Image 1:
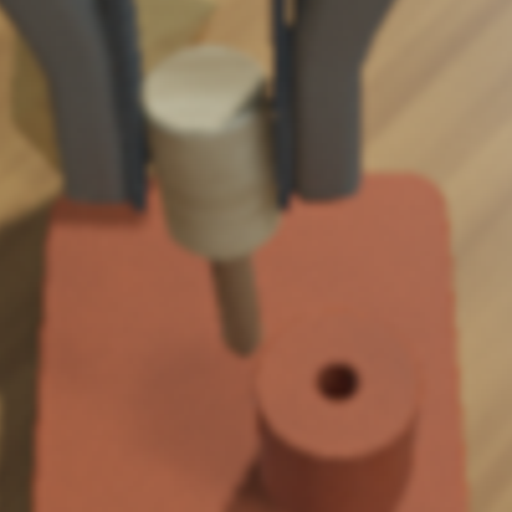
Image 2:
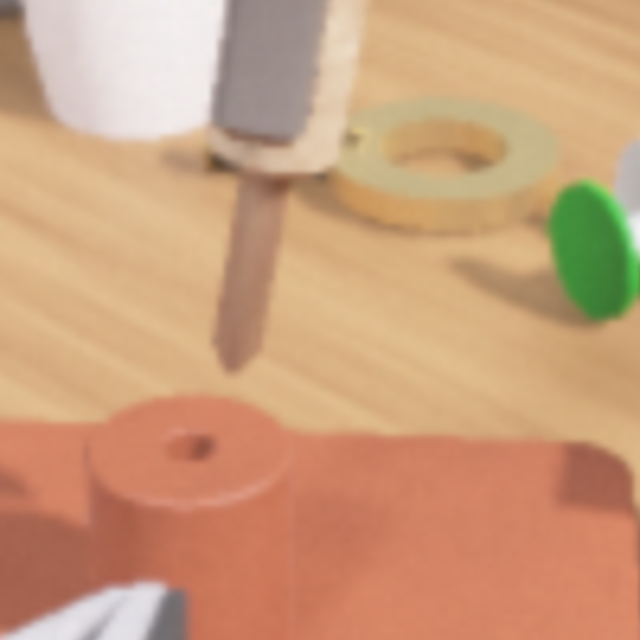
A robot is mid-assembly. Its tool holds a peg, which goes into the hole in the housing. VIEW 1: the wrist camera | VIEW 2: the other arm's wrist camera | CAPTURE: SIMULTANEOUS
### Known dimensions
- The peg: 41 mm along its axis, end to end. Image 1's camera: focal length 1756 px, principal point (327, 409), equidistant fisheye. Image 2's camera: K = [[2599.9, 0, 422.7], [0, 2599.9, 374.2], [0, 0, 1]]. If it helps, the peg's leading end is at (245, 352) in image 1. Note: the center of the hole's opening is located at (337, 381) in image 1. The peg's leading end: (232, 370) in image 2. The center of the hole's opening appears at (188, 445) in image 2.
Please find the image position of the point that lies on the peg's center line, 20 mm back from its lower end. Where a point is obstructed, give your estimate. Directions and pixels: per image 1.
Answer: (226, 233)

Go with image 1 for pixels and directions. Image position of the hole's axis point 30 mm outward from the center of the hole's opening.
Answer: (338, 240)

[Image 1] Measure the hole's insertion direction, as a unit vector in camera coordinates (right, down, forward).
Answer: [0.00, 0.44, 0.90]

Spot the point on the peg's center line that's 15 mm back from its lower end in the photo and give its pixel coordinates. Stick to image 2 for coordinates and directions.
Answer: (257, 226)

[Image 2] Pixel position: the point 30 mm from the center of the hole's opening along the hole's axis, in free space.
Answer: (179, 144)

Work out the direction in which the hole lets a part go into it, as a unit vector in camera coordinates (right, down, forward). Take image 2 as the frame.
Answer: [-0.02, 0.86, 0.51]

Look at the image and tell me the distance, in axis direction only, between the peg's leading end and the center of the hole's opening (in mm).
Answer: 2.0 mm

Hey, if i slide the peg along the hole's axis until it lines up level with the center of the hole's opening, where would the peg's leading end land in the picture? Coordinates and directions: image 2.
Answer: (232, 388)

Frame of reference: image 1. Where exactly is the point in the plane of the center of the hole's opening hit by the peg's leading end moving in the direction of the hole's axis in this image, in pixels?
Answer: (246, 361)

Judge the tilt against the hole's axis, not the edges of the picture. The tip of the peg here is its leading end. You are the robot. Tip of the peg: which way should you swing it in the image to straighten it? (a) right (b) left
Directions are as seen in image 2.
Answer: a

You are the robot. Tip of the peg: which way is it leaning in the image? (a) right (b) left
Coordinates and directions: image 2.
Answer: b

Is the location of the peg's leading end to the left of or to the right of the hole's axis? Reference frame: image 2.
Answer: Right

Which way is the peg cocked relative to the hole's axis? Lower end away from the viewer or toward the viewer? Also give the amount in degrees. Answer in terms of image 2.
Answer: Toward, 1.8 deg

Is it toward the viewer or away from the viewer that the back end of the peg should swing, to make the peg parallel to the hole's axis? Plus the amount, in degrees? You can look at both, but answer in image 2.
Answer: Toward, 1.8 deg

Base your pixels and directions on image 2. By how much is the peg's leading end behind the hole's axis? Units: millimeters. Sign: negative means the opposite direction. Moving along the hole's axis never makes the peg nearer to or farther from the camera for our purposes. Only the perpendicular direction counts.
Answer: 9.7

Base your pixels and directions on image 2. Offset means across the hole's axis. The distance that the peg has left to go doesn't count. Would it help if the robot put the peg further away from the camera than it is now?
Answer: No

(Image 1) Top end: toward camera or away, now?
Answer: away

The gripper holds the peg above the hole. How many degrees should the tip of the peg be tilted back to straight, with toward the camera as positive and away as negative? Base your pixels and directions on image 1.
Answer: -9.6°
